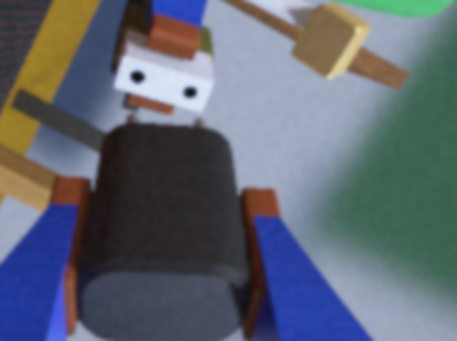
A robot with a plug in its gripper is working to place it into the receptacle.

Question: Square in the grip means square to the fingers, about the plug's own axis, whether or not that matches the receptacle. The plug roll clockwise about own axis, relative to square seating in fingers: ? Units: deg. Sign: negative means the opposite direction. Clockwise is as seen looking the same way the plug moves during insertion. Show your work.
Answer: Across its tip, its midline runs from (126,117) to (206,123)
Square in the fingers, that would run from (126,117) to (206,123)
So it's rolled about 0°
Final answer: 0
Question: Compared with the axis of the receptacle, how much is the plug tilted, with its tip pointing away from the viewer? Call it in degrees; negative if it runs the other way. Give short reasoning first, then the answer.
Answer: If it were straight, the plug would be seen about 34° from end-on
It's seen about 34° from end-on
Its rear end leans 34 - 34 = 0°
Final answer: 0
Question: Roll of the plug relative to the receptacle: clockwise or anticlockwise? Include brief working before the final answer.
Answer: Across its tip, its midline runs from (126,117) to (206,123)
Matched to the receptacle, that would run from (128,110) to (204,131)
So it's rolled about 14° anticlockwise
Final answer: anticlockwise
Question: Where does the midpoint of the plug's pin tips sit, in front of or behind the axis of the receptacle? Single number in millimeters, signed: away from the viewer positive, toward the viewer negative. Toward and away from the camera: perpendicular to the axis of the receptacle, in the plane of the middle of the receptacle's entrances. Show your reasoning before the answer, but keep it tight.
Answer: Tip at (166,120), receptacle at (164,84)
Gap along the axis ≈ 31.7 mm
Pushed straight in, it lands at (167,67)
Its miss has a component of 17.4 px toward the viewer
Scale that way ≈ 2.57 px/mm
Offset = 17.4 / 2.57 = 6.8 mm
Final answer: -6.8
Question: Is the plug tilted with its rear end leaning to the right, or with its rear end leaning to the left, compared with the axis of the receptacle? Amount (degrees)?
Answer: 0°
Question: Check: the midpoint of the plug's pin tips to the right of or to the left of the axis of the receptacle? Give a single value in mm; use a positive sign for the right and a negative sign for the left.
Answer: +1.1
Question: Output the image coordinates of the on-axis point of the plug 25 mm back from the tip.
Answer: (165,176)
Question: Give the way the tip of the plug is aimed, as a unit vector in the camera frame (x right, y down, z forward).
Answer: [-0.03, -0.61, 0.79]
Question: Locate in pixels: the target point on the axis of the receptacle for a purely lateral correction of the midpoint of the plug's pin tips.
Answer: (162,139)
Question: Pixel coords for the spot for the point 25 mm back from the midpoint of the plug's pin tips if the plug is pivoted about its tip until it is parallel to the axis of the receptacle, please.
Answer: (165,176)
